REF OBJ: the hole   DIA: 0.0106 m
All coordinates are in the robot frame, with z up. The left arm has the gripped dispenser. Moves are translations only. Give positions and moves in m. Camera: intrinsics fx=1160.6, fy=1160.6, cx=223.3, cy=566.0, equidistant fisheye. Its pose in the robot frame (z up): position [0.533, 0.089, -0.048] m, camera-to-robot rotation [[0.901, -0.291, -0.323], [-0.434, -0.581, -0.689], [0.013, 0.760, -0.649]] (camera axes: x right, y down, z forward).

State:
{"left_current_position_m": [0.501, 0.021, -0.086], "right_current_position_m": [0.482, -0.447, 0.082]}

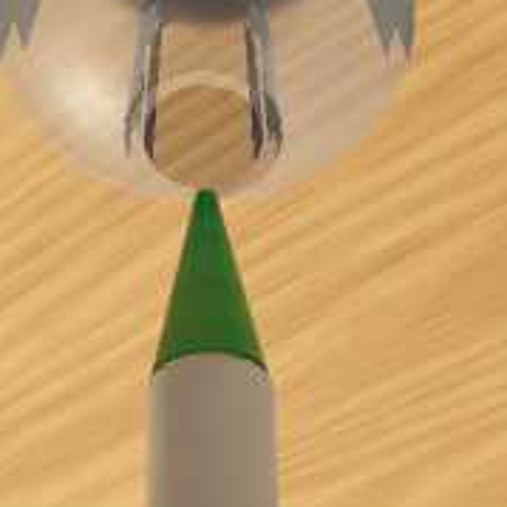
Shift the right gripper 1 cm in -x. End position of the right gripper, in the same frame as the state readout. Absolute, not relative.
[0.472, -0.447, 0.082]
